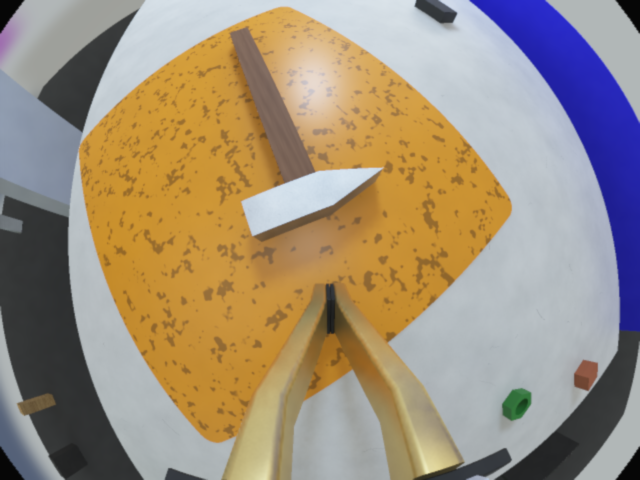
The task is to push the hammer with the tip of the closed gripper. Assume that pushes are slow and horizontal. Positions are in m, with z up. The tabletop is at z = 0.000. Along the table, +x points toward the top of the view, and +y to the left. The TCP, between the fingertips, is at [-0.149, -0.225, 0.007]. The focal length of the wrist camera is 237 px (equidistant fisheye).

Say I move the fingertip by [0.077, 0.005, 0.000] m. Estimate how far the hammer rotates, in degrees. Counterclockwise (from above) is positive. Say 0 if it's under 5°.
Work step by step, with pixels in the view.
The push goes from [329, 300] to [319, 174].
In the view, it goes mostly up.
The center of mass is at [296, 181].
The push's line passes right of the center of mass.
Pushing up, right of the center of mass, turns it counterclockwise.
Answer: 14
